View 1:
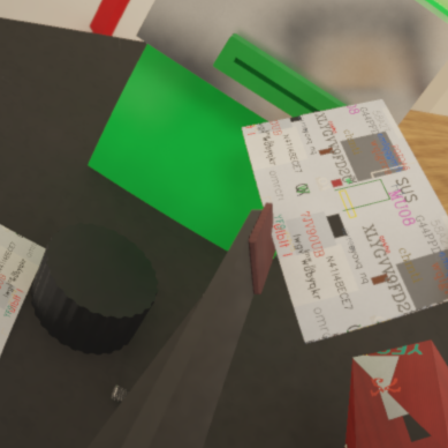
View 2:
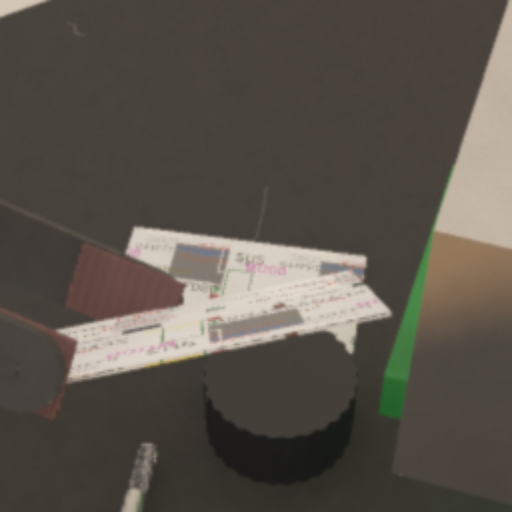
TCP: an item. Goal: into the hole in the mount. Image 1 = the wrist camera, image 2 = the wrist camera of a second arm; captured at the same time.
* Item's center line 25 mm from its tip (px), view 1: (333, 161)
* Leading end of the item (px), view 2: (369, 290)
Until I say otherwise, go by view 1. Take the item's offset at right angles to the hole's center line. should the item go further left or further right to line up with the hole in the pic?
further left
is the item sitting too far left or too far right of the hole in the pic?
too far right
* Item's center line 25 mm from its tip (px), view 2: (259, 313)
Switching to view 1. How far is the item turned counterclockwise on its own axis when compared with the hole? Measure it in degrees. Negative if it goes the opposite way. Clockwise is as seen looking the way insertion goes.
37
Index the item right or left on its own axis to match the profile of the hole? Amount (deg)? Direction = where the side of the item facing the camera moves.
37° right
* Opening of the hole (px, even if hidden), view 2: (418, 282)
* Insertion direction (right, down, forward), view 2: [0.96, 0.25, -0.14]
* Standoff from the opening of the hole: 9.5 mm
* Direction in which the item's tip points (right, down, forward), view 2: [0.98, -0.21, 0.06]
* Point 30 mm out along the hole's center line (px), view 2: (291, 251)
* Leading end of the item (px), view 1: (313, 113)
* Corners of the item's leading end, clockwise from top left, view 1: (245, 126), (378, 99), (378, 101), (245, 128)
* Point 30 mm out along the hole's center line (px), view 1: (286, 127)
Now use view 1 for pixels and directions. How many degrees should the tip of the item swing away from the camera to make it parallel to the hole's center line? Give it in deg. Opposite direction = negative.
17
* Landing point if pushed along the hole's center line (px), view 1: (315, 104)
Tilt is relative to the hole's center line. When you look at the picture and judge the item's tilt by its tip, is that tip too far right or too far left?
The tip is too far left.
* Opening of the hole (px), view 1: (295, 98)
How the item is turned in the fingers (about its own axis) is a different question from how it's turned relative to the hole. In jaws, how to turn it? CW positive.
-3°
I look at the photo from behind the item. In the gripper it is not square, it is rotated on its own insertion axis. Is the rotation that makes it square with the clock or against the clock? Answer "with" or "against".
against
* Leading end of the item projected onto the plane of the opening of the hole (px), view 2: (411, 300)
